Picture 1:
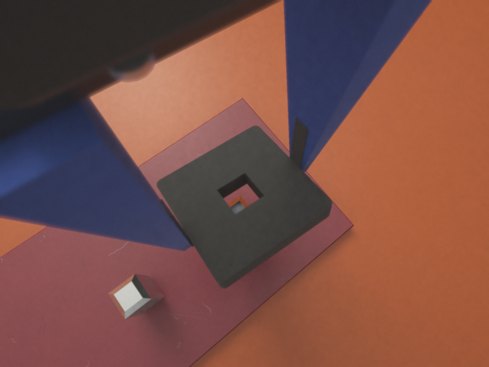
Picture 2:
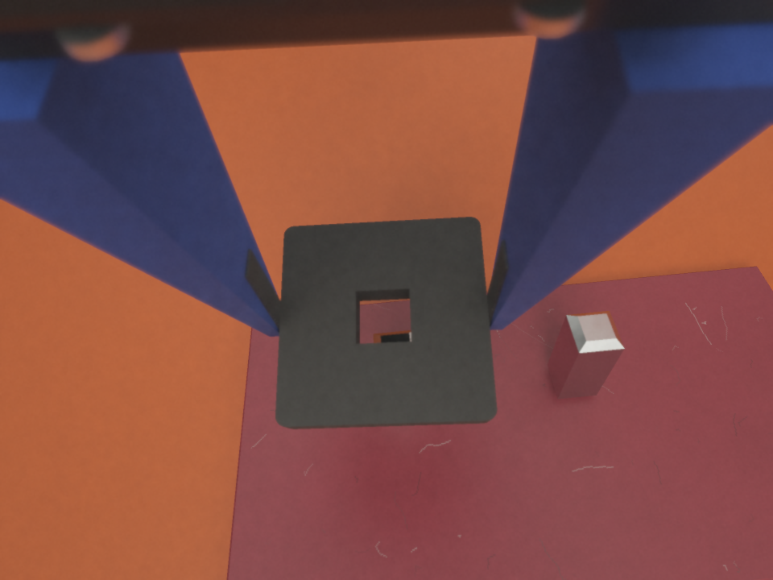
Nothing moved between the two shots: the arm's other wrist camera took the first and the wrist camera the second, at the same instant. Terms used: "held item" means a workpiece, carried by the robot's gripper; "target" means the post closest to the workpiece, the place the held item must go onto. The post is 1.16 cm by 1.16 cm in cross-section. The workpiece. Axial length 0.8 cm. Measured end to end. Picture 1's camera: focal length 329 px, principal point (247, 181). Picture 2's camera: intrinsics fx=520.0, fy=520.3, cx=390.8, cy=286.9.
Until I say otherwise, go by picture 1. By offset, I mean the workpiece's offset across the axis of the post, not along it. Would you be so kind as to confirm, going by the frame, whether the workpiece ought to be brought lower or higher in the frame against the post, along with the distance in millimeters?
Lower, 1.4 mm

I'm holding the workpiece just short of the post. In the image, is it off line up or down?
up

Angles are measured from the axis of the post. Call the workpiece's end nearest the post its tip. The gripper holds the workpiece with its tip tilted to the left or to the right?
The tip is tilted to the right.

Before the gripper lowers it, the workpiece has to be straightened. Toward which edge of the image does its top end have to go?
Right

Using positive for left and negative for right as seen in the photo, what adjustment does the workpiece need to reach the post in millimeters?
+1.4 mm

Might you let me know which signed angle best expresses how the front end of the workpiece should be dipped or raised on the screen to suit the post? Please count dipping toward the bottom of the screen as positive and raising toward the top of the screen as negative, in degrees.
-15°

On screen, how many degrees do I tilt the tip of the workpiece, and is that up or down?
15°, up

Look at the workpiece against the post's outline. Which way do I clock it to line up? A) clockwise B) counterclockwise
B

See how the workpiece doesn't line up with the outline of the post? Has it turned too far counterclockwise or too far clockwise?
clockwise
